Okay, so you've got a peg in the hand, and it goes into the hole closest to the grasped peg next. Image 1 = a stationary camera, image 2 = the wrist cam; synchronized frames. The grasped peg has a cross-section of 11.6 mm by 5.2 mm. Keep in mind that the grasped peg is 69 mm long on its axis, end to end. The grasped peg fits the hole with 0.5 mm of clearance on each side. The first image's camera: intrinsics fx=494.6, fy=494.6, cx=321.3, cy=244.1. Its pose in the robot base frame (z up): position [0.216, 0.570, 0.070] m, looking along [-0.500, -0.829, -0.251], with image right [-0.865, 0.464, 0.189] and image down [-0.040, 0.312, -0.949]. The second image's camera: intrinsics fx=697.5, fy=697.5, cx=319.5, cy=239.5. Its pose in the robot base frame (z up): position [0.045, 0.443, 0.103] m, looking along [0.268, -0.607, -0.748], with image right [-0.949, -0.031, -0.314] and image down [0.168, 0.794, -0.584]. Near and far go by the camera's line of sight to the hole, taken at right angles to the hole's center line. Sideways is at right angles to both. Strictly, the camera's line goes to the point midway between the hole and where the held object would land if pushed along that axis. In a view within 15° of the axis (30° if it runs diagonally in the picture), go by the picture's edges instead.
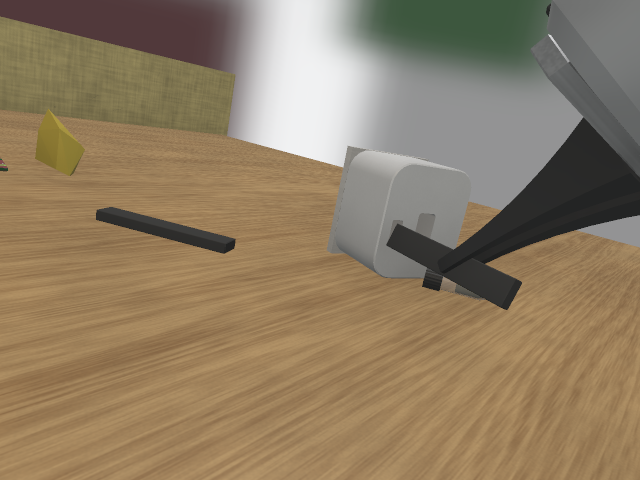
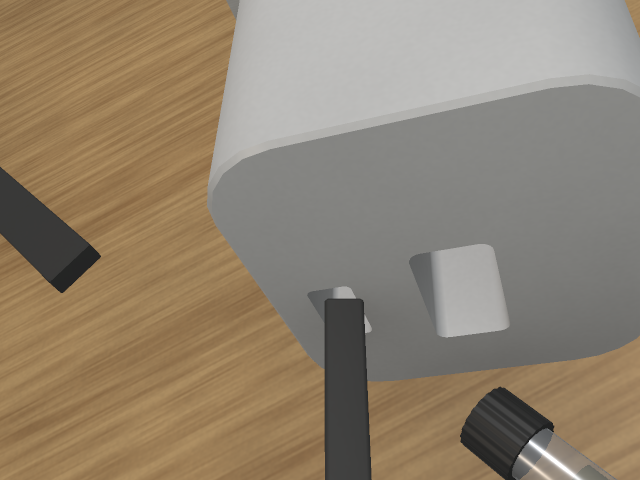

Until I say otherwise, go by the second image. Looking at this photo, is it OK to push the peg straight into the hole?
Not yet. Roll the peg 18 deg counterclockwise, as seen from its back end. Shift the peg 1.4 mm toward the camera. Then push it straight in.
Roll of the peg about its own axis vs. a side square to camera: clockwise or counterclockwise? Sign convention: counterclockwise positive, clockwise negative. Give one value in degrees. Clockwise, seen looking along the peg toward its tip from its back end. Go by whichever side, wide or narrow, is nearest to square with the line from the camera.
-2
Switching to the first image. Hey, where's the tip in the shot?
(394, 235)
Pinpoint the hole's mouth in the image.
(395, 232)
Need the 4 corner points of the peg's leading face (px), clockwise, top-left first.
(396, 222), (404, 226), (392, 248), (385, 245)
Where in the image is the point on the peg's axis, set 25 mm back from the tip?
(430, 253)
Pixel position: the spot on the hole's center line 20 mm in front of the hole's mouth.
(422, 246)
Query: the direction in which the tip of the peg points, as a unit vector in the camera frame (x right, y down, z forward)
[-0.49, -0.32, 0.81]
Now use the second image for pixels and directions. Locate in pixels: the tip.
(343, 319)
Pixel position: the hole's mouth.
(340, 312)
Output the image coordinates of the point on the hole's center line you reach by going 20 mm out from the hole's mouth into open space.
(338, 453)
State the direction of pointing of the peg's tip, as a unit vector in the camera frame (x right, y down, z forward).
[0.00, -0.79, 0.61]
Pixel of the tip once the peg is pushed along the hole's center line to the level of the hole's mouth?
(343, 318)
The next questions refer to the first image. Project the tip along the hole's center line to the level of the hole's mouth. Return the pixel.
(394, 235)
